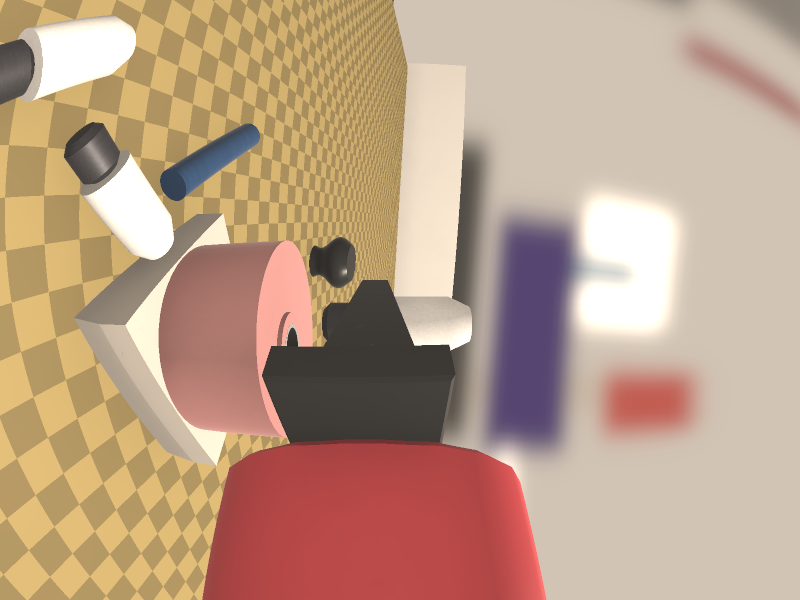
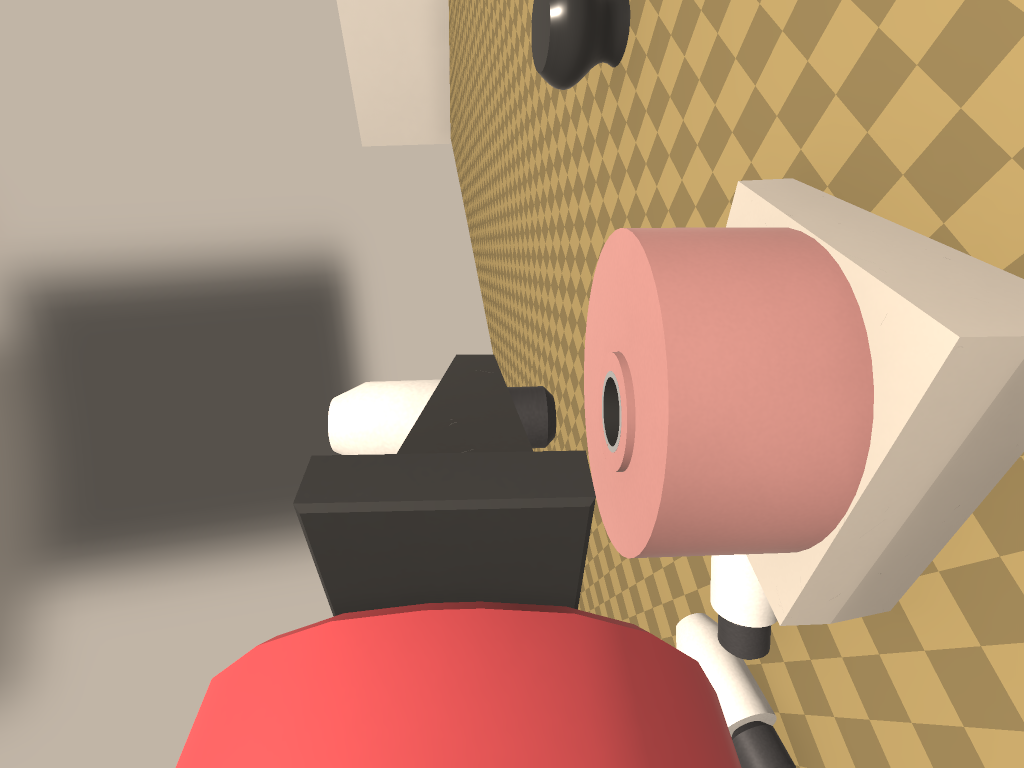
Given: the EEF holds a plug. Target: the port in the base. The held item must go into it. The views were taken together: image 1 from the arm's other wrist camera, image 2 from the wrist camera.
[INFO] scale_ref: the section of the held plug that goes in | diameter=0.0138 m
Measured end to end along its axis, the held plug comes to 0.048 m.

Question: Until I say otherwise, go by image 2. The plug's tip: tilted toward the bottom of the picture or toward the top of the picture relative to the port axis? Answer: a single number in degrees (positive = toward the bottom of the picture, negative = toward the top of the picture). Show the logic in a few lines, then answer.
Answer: Tip at (553, 416)
30 mm back along its center line: (418, 421)
If it were straight, that would be at (418, 419)
The difference has a component of 2.1 px toward the bottom of the picture
At about 4.53 px/mm, that's 2.1 / 4.53 = 0.5 mm
Its rear end leans asin(0.5 / 30) = 1° that way, so its tip points toward the top of the picture
Answer: -1
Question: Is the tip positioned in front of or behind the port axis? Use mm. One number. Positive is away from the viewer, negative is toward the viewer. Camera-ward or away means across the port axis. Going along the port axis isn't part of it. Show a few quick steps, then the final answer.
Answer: Image 2: tip at (553, 416), port at (611, 411)
Image 1: tip at (324, 323), port at (292, 349)
Let g be the gap along the axis, d the offset away from image 2's camera, and s the offset downward in image 2
s ≈ 0.8 mm
In image 2 it looks 12.8 mm out along the axis: 0.97 g + 0.23 d = 12.8
In image 1 it looks -8.7 mm across the axis (down is positive): -1.0 d - 0.1 s = -8.7
Solving: g = 11.2 mm, d = 8.6 mm
Answer: 8.6
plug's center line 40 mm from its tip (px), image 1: (445, 324)
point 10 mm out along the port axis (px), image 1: (321, 349)
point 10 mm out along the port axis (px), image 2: (563, 412)
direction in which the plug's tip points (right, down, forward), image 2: [1.00, -0.03, 0.07]
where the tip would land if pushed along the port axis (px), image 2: (602, 415)
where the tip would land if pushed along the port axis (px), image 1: (292, 323)
